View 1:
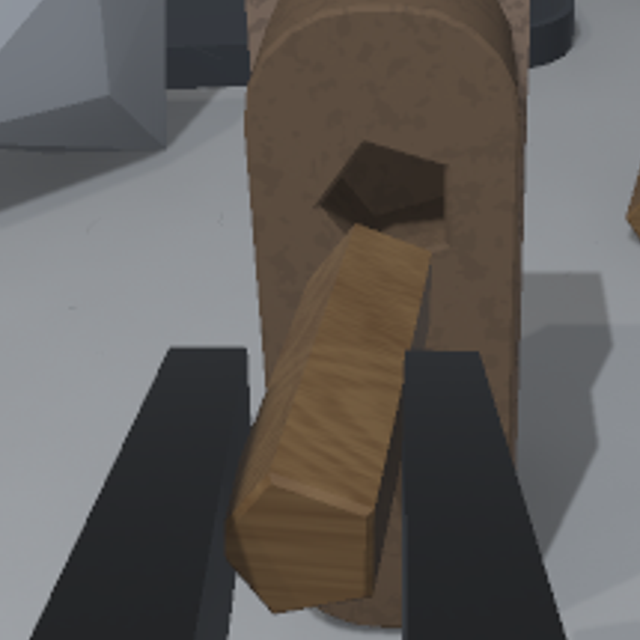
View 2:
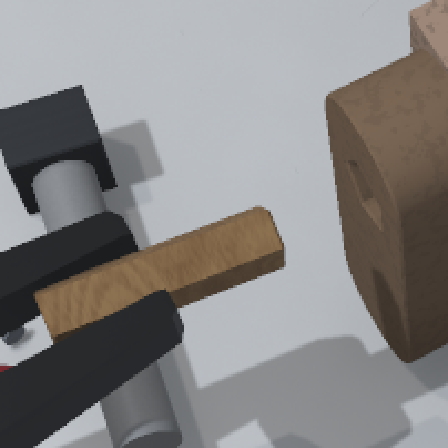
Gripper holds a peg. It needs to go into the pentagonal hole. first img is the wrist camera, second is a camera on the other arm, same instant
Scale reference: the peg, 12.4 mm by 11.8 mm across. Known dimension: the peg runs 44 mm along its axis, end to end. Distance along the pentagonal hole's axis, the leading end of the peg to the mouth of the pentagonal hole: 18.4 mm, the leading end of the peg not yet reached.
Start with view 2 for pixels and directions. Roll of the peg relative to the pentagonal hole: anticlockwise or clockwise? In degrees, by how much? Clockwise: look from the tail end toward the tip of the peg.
clockwise, 2 degrees
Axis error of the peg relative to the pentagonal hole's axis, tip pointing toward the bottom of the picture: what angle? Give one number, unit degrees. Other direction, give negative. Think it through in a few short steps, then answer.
Tip at (274, 233)
30 mm back along its center line: (120, 292)
If it were straight, that would be at (126, 307)
The difference has a component of 16.0 px toward the top of the picture
At about 5.64 px/mm, that's 16.0 / 5.64 = 2.8 mm
Its tail end leans asin(2.8 / 30) = 5° that way, so its tip points toward the bottom of the picture
So: 5
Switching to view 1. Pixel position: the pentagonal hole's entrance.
(388, 207)
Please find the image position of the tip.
(376, 282)
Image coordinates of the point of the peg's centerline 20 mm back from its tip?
(347, 384)
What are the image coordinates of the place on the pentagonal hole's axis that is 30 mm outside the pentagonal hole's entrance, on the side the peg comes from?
(375, 354)
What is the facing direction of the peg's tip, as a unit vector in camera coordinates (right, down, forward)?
[0.10, -0.51, 0.86]
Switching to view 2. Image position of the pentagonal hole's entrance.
(364, 193)
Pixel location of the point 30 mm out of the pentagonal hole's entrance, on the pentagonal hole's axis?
(220, 265)
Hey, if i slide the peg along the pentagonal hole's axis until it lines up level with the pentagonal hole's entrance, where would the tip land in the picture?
(363, 189)
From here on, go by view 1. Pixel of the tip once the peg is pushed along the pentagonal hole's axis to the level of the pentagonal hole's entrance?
(384, 199)
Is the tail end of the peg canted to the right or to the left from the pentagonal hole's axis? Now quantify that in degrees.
left, 5 degrees
